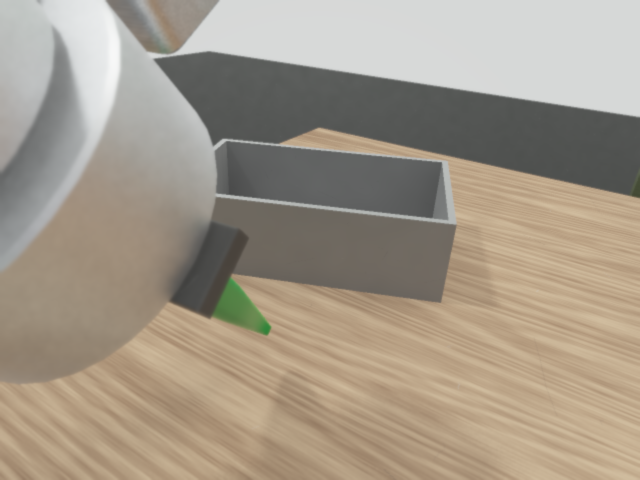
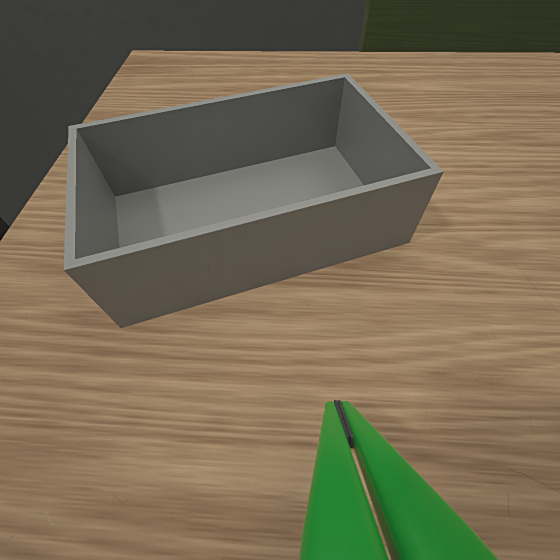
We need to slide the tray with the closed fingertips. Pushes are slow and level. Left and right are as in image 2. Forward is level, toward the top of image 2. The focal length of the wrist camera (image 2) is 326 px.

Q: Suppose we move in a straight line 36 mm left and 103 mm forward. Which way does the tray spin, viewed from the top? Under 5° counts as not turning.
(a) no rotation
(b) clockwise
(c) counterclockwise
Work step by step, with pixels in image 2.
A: The push goes from (337, 405) to (252, 206).
In image 2, it goes mostly up.
The center of mass is at (247, 196). Projected to the push's height, it's at (246, 188).
The push's line passes through the center of mass.
Pushing up, through the center of mass, slides it with almost no turn.
Answer: a

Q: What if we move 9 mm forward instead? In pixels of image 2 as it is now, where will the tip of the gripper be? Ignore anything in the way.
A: (334, 381)

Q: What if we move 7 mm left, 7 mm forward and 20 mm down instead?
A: (312, 399)

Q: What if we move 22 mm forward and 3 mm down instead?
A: (330, 351)
